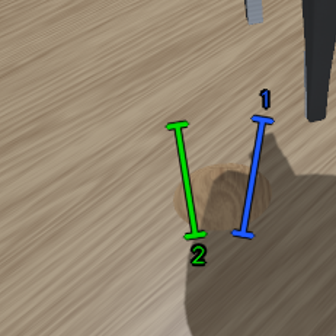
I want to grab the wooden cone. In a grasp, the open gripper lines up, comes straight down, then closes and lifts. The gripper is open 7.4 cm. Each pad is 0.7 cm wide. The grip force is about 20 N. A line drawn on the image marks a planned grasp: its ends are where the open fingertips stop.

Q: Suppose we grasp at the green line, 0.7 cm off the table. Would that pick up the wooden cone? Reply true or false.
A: false
